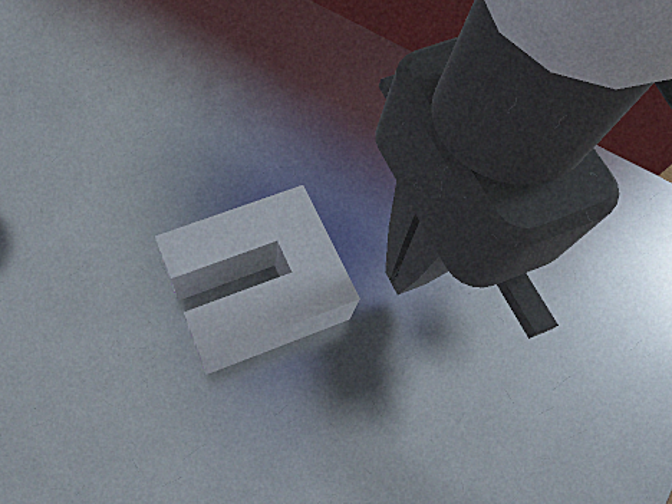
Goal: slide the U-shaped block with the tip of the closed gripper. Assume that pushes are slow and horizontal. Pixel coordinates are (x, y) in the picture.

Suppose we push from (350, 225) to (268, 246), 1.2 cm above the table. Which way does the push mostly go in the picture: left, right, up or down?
left

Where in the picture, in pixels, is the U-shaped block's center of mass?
(260, 277)

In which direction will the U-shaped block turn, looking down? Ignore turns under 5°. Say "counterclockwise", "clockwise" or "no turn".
counterclockwise
